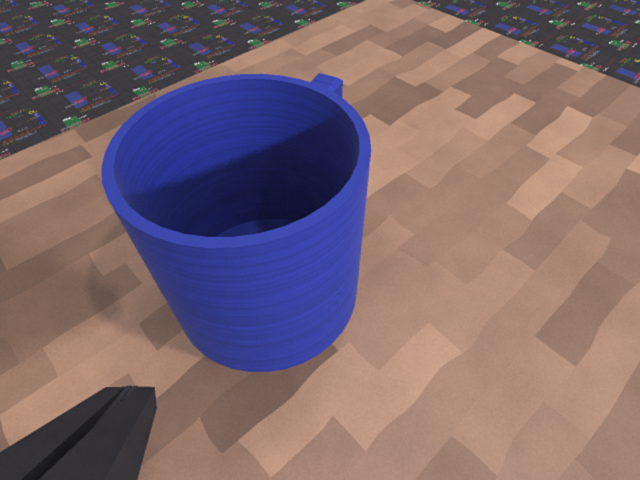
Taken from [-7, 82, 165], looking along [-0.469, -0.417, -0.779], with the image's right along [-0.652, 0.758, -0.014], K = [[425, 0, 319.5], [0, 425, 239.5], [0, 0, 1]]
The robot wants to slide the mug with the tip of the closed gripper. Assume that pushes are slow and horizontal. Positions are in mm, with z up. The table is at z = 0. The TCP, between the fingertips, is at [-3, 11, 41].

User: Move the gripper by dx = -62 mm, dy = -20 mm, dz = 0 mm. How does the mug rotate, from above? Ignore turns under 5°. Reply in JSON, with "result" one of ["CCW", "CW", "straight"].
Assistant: {"result": "straight"}

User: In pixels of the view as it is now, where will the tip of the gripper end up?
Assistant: [244, 235]
